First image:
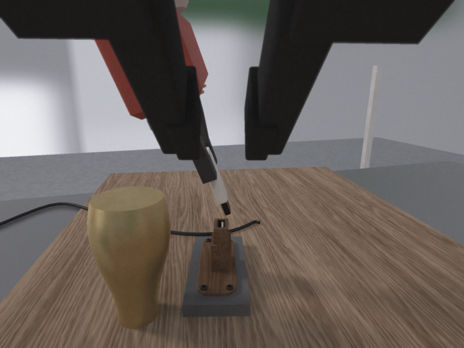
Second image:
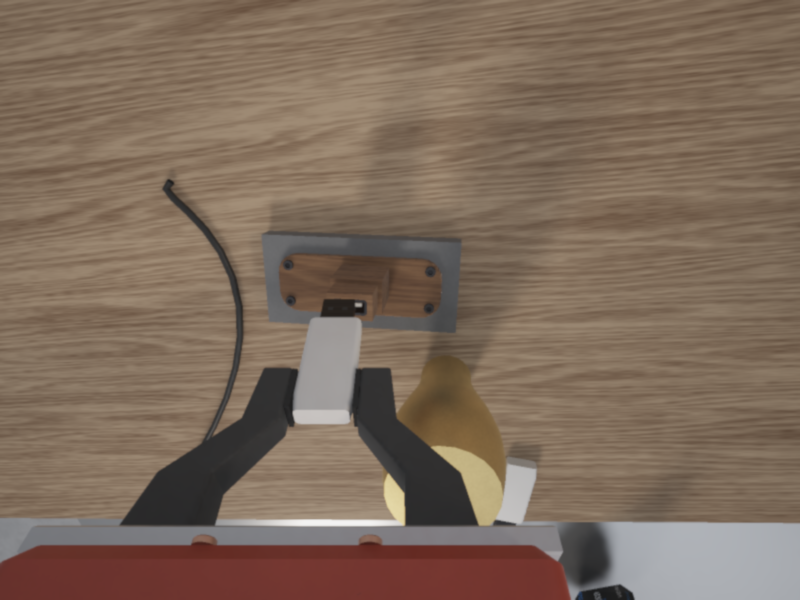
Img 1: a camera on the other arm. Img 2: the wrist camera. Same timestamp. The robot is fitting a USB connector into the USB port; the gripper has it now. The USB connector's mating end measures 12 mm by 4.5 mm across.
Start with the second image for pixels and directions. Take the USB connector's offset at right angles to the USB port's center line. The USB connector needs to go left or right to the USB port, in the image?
Right
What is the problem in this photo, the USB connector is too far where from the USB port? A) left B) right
A
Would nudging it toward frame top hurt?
Yes
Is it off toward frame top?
Yes
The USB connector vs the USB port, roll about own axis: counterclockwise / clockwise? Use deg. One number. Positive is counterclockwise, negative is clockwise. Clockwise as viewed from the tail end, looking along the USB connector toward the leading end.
0
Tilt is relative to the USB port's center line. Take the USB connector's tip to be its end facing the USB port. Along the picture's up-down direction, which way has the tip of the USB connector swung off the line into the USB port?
Upward
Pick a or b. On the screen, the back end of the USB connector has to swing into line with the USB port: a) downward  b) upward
b
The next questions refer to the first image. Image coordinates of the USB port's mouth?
[221, 223]
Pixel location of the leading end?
[227, 211]
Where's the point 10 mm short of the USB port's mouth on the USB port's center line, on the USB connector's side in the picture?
[221, 211]
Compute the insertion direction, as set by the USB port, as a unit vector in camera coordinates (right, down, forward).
[-0.01, 0.96, 0.27]
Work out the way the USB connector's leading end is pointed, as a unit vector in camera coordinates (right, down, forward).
[0.33, 0.87, 0.37]
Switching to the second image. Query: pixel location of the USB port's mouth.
[349, 307]
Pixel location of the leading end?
[339, 303]
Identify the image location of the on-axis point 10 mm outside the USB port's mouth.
[344, 316]
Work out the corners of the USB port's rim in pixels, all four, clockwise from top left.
[334, 300], [364, 302], [364, 313], [335, 311]
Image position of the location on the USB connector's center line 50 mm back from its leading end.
[322, 411]
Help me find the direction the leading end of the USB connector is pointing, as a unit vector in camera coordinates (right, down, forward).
[0.00, -0.64, 0.77]
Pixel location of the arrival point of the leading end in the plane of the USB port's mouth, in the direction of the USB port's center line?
[345, 294]
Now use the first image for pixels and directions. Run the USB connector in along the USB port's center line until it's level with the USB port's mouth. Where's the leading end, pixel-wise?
[227, 222]
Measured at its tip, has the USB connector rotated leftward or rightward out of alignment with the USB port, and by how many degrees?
Rightward, 19°
